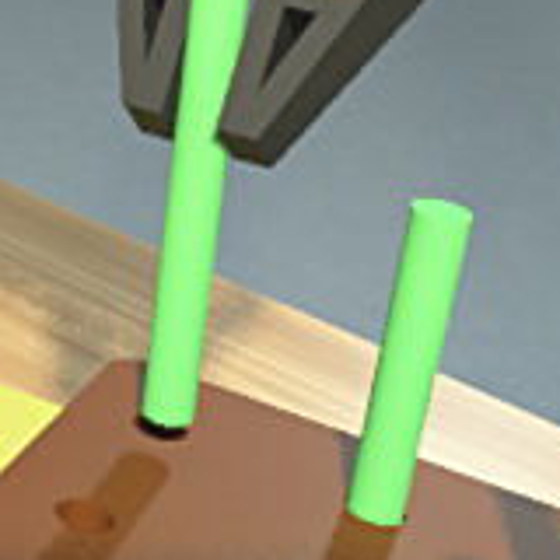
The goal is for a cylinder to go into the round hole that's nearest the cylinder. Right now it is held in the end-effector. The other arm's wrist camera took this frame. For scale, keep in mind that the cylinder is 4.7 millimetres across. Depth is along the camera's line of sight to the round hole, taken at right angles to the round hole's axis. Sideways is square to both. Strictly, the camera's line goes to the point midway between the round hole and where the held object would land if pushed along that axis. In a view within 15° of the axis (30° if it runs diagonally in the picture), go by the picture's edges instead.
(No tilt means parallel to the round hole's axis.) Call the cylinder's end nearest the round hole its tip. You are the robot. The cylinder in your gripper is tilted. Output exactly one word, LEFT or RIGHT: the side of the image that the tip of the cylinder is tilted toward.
RIGHT
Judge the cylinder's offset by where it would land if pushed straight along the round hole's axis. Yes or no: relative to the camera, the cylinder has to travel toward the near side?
No
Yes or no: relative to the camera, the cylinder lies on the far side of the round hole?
No
